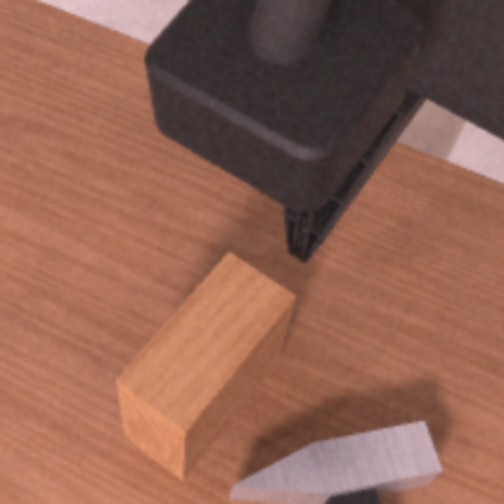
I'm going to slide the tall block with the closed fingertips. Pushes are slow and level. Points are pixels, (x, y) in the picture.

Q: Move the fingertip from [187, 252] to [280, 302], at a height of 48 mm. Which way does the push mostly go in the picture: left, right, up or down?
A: right

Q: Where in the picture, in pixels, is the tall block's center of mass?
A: [205, 371]

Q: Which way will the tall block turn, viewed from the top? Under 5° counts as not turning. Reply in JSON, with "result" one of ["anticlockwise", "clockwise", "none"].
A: {"result": "clockwise"}
